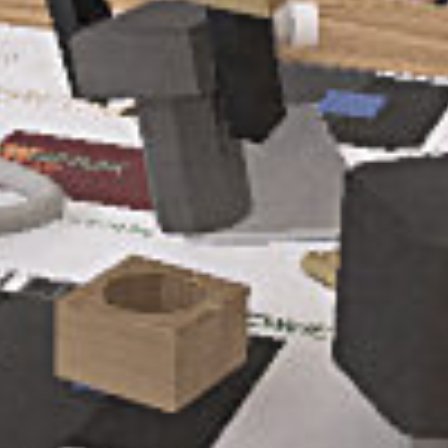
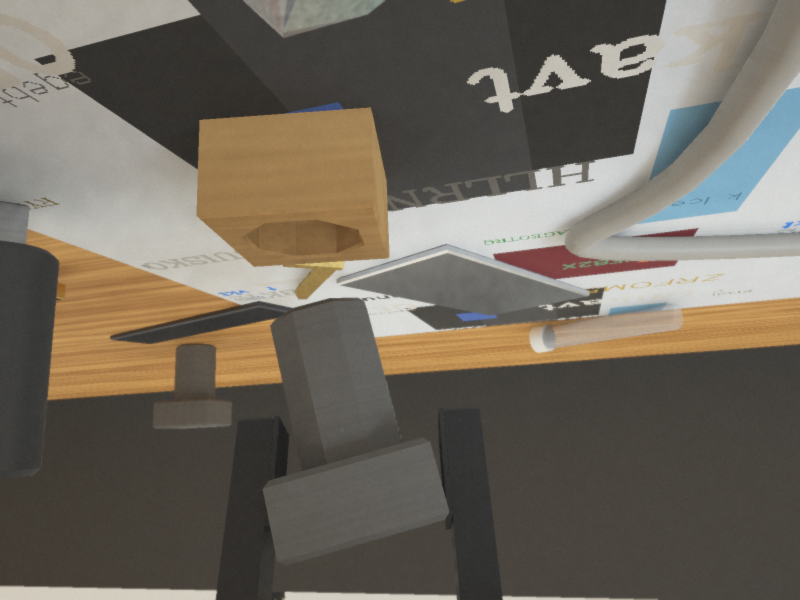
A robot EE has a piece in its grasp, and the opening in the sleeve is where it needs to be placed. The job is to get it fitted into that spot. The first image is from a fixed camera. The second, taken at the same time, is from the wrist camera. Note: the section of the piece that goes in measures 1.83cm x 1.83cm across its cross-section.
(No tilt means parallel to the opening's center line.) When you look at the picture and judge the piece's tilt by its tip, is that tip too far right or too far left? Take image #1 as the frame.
The tip is too far right.
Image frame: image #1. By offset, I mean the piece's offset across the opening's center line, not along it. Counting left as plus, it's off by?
-9.4 mm
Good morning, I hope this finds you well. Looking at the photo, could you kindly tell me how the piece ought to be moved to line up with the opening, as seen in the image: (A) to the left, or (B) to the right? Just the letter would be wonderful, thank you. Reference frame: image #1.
A
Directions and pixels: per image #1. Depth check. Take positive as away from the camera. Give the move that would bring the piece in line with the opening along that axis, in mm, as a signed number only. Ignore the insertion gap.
-13.6
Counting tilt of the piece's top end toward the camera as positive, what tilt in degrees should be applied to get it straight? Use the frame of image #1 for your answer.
6.0°
